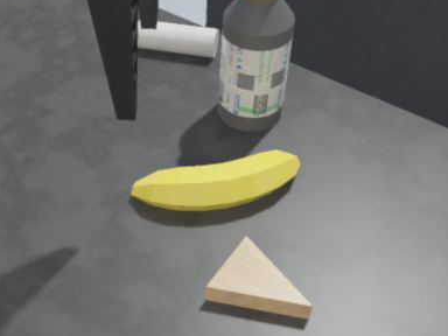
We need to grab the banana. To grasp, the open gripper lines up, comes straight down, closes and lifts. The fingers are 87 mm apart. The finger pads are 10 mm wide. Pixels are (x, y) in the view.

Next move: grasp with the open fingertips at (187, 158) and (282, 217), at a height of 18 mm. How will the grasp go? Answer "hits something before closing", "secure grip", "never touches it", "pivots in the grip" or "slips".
slips
